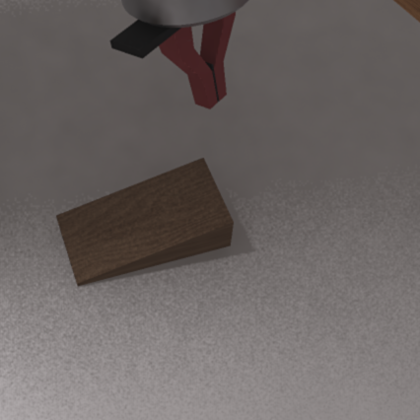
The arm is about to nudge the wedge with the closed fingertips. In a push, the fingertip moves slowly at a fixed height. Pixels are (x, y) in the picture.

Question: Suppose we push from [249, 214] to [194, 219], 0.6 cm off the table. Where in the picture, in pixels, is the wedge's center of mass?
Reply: [162, 218]

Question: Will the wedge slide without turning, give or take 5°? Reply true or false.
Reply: true
